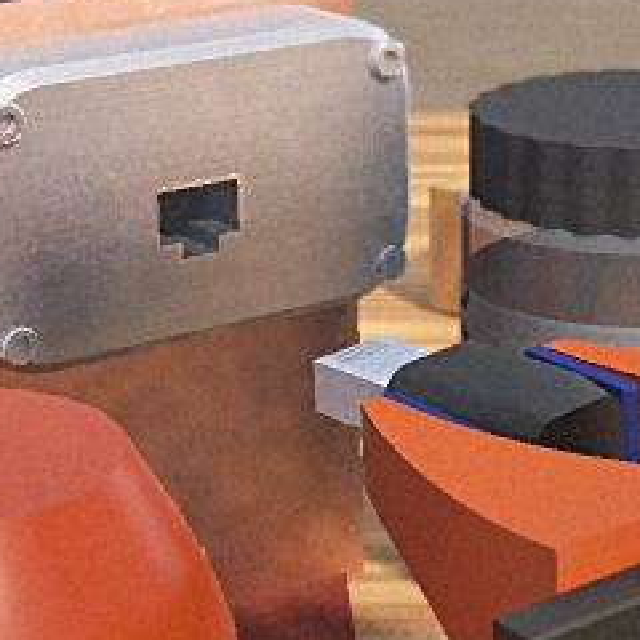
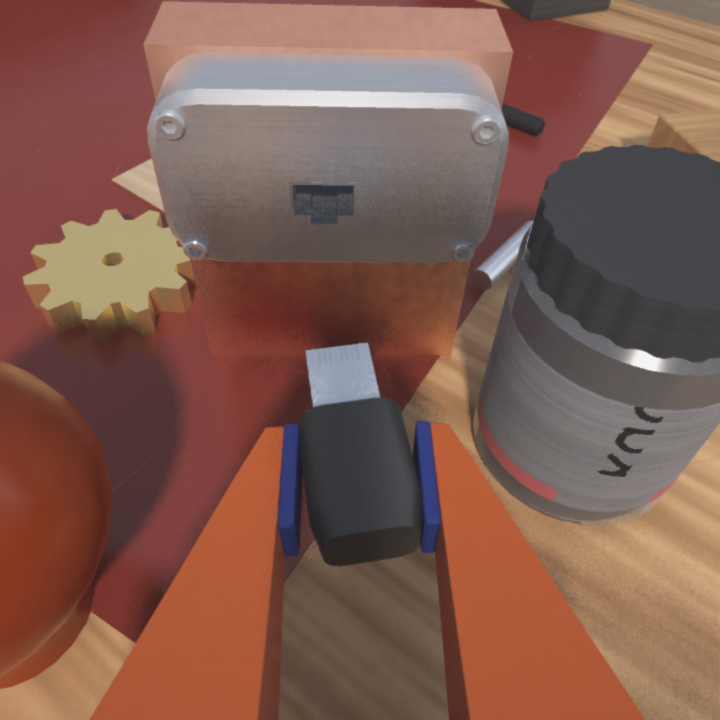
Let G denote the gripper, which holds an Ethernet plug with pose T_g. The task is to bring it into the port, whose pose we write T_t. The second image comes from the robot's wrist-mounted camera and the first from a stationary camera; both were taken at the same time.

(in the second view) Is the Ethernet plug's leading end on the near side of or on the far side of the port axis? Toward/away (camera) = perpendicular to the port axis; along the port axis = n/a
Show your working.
The second view: tip at (337, 357), port at (323, 200)
The first view: tip at (348, 372), port at (198, 212)
Let g be the gap along the axis, d the offset away from the second view's camera, and s the offset to the right in the second view
s ≈ 3.1 mm
In the second view it looks 28.6 mm out along the axis: 0.58 g + 0.82 d - 0.02 s = 28.6
In the first view it looks 11.6 mm across the axis (down is positive): 0.89 d - 0.46 s = 11.6
Solving: g = 28.7 mm, d = 14.6 mm
Final answer: Far side
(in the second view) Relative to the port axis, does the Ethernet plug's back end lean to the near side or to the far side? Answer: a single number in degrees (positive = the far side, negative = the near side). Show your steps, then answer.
If it were straight, the Ethernet plug would be seen about 49° from end-on
It's seen about 50° from end-on
Its back end leans 50 - 49 = 1° to the far side, so its tip points to the near side
Final answer: +1
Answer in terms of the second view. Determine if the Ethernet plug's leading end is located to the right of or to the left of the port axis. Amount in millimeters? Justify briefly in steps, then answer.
Tip at (337, 357), port at (323, 200)
Gap along the axis ≈ 29.0 mm
Pushed straight in, it lands at (337, 257)
Its miss has a component of 14.7 px right
Scale that way ≈ 4.78 px/mm
Offset = 14.7 / 4.78 = 3.1 mm
Final answer: Right, 3.1 mm
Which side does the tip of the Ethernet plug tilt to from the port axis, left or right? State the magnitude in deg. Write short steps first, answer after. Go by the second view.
Tip at (337, 357)
30 mm back along its center line: (363, 499)
If it were straight, that would be at (336, 499)
The difference has a component of 26.3 px right
At about 6.29 px/mm, that's 26.3 / 6.29 = 4.2 mm
Its back end leans asin(4.2 / 30) = 8° that way, so its tip points left
Final answer: Left, 8°
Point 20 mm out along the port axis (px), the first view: (284, 245)
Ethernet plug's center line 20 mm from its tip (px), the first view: (464, 413)
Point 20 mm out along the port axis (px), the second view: (321, 266)
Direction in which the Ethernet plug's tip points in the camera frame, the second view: [-0.16, -0.76, 0.63]
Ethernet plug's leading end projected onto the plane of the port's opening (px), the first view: (221, 315)
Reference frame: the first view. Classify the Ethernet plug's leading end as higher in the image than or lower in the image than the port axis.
Lower
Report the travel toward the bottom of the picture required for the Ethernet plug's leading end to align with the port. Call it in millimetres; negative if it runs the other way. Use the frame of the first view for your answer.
-11.3
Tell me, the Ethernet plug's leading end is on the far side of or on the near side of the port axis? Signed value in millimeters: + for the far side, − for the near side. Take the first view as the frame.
+9.8
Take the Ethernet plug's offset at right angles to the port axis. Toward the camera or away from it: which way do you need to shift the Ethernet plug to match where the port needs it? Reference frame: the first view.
Toward
